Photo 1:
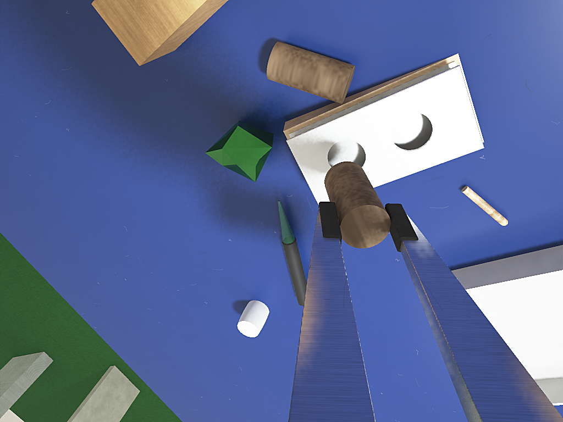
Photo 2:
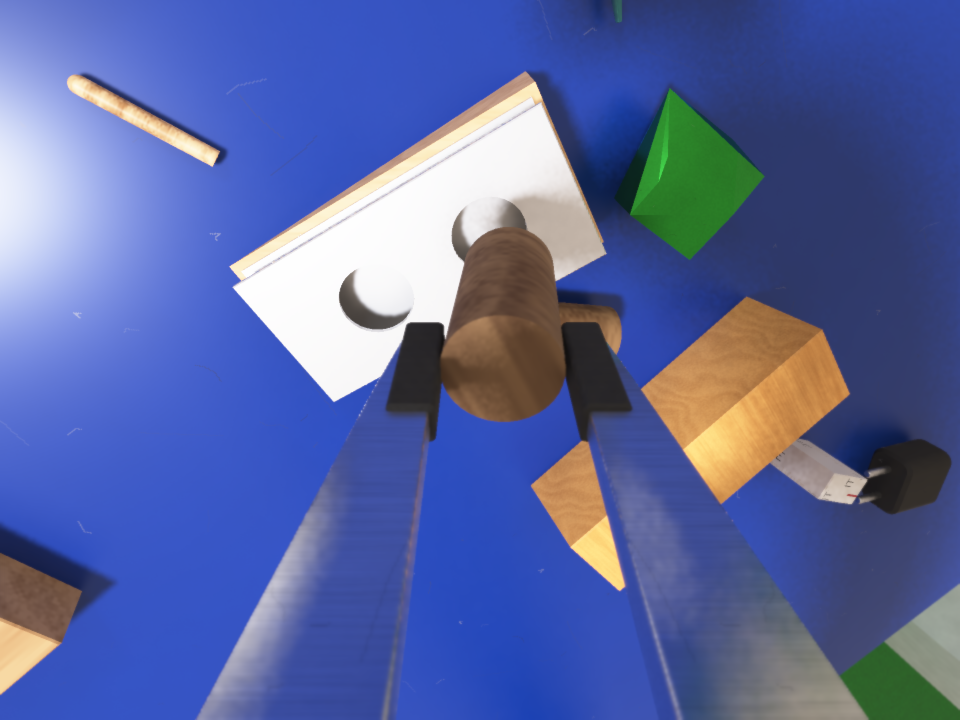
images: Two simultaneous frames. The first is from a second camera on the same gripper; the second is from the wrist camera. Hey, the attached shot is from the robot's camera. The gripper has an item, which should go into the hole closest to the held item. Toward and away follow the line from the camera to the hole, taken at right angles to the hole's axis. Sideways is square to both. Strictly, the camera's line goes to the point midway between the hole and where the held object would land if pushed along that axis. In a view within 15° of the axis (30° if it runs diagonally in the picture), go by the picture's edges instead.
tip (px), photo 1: (345, 180)
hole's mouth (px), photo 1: (346, 157)
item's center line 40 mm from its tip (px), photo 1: (360, 216)
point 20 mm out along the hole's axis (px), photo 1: (346, 170)
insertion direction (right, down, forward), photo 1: [0.15, -0.49, 0.86]
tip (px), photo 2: (508, 270)
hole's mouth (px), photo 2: (489, 235)
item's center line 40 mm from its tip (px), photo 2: (503, 346)
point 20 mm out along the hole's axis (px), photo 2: (500, 258)
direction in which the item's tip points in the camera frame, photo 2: [0.07, -0.52, 0.85]
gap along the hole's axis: 31.7 mm
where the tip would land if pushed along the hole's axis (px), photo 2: (490, 231)
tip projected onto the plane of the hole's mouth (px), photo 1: (345, 159)

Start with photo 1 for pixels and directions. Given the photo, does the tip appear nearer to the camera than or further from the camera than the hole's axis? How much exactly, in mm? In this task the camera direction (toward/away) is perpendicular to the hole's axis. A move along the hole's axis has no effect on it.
further, 1.1 mm

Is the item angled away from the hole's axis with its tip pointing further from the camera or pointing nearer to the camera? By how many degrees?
nearer, 1°

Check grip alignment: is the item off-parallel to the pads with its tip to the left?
yes

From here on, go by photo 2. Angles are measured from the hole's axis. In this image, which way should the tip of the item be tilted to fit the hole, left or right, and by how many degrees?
Left, 11 degrees

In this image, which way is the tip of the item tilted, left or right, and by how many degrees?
Right, 11 degrees
